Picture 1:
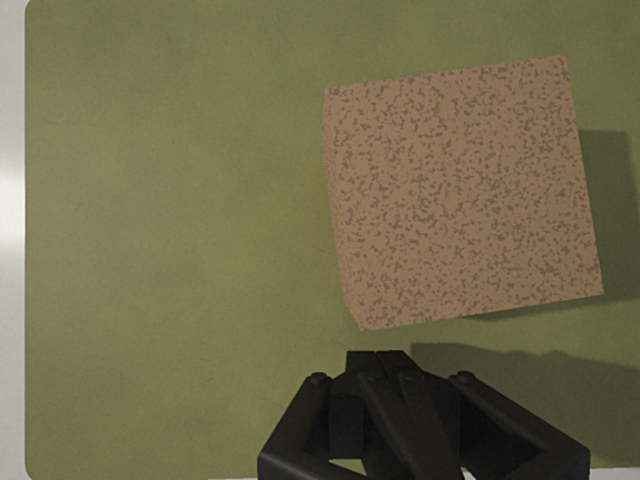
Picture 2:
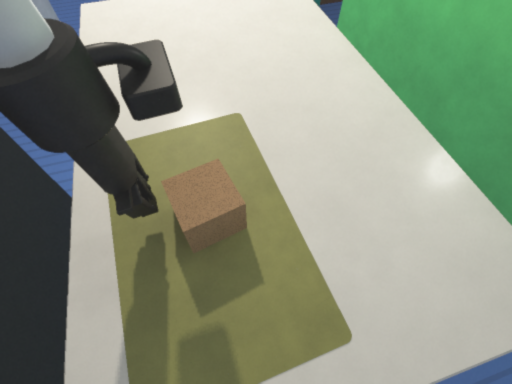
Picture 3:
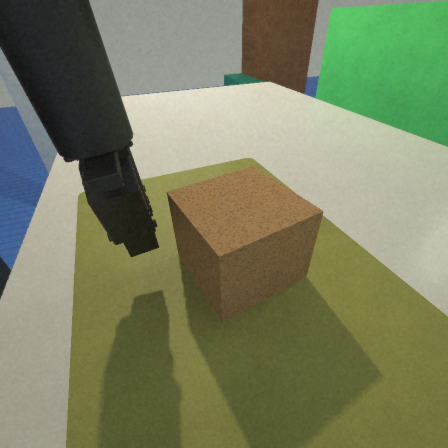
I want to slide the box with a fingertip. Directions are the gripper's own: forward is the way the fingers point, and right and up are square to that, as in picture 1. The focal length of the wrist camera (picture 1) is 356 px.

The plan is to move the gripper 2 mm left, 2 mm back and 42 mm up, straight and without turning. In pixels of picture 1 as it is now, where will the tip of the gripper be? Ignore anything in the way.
[371, 255]

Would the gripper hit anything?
Yes.

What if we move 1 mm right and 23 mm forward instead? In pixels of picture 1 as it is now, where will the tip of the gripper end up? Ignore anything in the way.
[367, 350]
